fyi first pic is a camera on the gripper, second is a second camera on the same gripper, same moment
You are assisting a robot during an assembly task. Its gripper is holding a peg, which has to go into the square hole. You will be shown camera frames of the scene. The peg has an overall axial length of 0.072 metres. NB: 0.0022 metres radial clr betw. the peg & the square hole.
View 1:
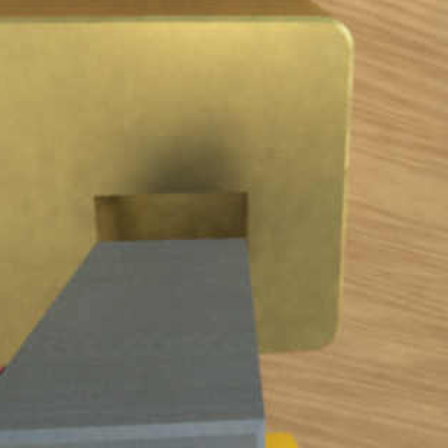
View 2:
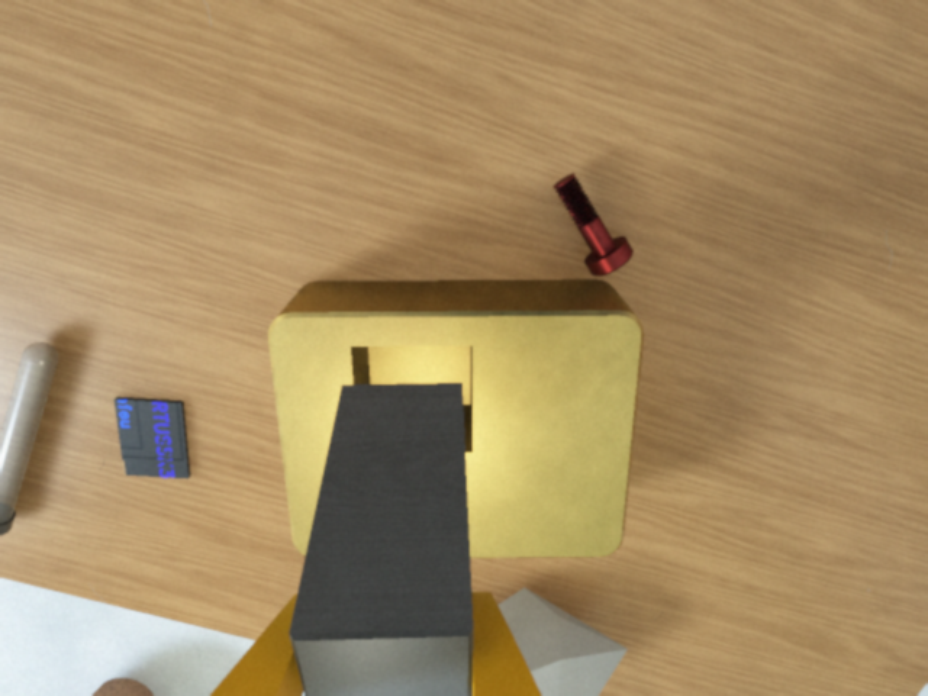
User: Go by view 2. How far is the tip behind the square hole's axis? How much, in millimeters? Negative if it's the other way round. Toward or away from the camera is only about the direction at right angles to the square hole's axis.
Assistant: -0.9

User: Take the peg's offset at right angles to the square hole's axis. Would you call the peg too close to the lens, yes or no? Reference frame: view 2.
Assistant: Yes

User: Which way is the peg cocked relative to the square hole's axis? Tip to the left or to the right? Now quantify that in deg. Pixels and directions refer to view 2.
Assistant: Left, 3°

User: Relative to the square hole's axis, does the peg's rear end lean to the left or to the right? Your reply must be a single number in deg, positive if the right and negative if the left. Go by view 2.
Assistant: +3

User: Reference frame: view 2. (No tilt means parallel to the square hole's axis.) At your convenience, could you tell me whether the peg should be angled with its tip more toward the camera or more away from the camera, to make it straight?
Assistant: Away

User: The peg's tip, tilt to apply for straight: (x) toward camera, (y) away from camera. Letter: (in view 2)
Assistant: y
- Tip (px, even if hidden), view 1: (173, 310)
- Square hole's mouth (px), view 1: (174, 262)
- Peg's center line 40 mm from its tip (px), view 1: (152, 410)
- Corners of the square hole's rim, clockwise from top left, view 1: (93, 195), (247, 191), (247, 322), (103, 329)
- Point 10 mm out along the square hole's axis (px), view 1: (171, 284)
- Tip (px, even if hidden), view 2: (405, 427)
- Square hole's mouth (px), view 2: (413, 401)
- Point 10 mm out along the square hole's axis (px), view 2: (411, 416)
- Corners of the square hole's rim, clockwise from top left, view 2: (350, 346), (472, 345), (472, 452), (358, 453)
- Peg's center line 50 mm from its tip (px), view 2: (394, 581)
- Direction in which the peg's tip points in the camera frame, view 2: [-0.03, -0.55, 0.83]
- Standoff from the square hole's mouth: 18.9 mm
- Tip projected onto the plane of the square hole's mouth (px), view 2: (410, 398)
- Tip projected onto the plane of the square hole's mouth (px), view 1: (178, 265)
